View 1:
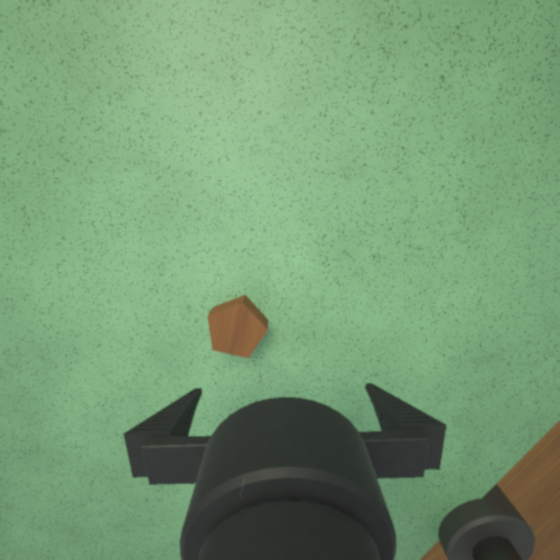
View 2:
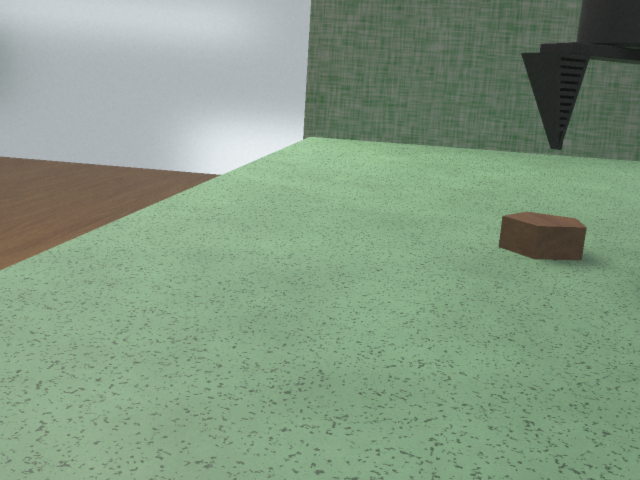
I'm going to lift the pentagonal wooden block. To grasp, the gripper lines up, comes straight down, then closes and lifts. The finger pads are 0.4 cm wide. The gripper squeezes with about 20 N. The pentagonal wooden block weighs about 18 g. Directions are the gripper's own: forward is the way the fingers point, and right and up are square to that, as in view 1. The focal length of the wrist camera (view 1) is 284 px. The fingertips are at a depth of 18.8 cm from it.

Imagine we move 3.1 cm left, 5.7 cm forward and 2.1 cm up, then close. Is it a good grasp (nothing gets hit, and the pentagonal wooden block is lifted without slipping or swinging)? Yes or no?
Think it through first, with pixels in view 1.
Open fingertips: (180, 326) and (308, 322)
Their height above the table: 0.7 cm
Way in: clear.
The fingers overlap it by 1.3 cm from their tips.
Width at the pads: 4.6 cm
Once gripped, the pads press on it head-on.
Weight: about 18 g
Center of mass: (237, 326), 0.2 cm horizontally from the middle of where it's gripped
The pads can hold that.
Answer: Yes

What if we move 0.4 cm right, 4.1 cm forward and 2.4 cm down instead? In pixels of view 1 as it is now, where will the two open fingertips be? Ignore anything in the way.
(222, 383) and (353, 379)

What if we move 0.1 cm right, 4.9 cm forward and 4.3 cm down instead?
(223, 397) and (347, 393)

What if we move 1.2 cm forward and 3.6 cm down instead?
(211, 422) and (357, 418)
